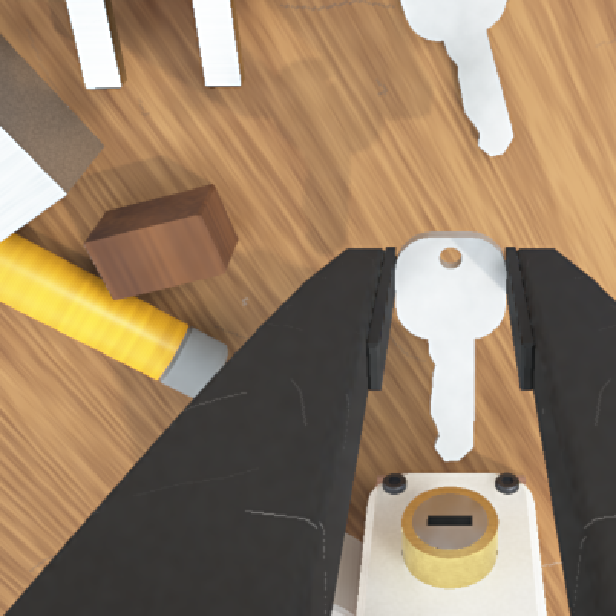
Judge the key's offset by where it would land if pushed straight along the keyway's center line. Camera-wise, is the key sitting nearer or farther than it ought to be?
farther
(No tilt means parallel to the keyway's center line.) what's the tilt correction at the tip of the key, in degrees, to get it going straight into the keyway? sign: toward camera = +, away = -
-9.5°
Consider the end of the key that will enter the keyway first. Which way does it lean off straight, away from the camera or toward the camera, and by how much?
Toward the camera, 9.5°
